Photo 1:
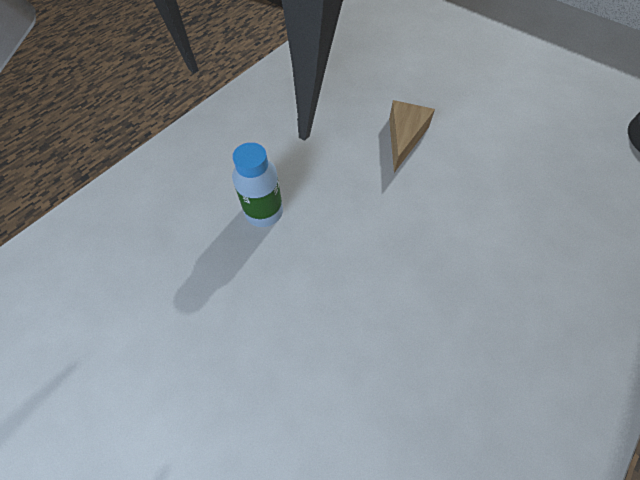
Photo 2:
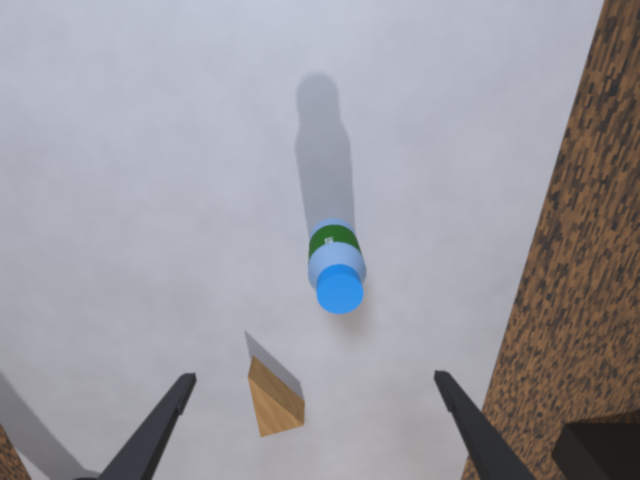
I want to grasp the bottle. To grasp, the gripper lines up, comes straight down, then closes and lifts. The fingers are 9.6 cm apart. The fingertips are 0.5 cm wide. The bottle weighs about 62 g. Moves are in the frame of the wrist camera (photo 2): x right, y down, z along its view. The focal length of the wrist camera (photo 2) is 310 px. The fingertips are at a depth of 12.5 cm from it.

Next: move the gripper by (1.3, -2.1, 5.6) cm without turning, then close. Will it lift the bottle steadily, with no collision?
No

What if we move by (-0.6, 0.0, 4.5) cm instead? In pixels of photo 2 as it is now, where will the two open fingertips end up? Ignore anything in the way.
(217, 340) and (392, 338)

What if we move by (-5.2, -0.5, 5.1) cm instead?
(140, 327) and (309, 325)

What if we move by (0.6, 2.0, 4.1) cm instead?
(239, 378) and (417, 377)

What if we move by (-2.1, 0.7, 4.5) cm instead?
(191, 353) and (366, 351)
